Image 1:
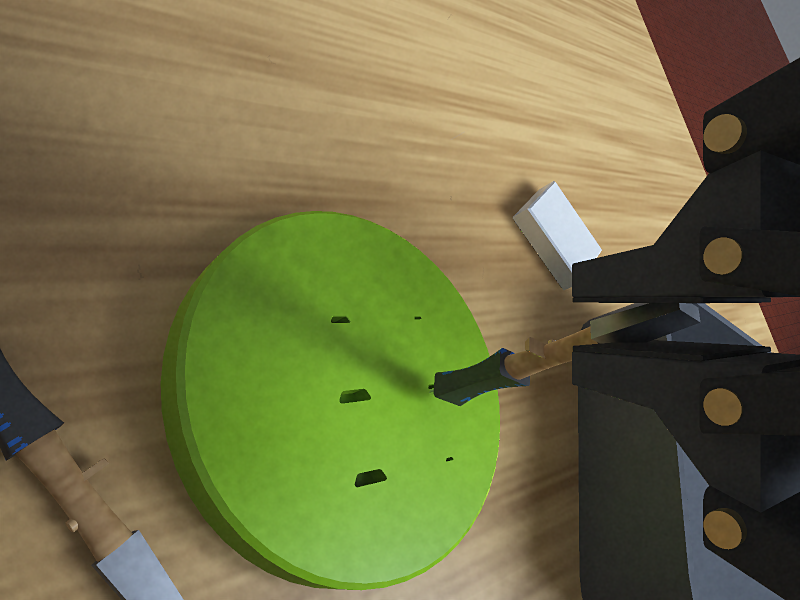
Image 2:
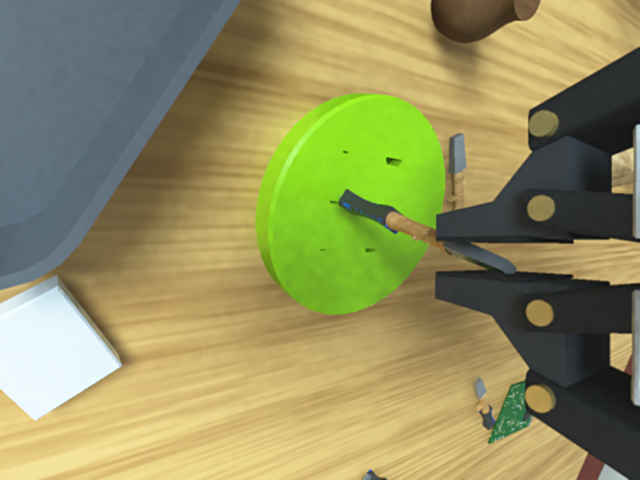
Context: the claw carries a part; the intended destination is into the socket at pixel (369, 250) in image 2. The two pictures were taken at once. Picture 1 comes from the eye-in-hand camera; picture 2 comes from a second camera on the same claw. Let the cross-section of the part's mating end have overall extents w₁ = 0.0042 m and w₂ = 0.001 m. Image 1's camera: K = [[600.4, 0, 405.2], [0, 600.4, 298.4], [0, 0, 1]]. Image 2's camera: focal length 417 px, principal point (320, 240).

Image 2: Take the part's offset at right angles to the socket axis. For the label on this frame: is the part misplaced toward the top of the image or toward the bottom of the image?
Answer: Top
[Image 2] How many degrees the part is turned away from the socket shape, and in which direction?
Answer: 22° clockwise
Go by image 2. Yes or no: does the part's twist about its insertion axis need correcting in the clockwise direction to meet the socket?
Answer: No
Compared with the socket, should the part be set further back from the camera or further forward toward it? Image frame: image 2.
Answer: Further back
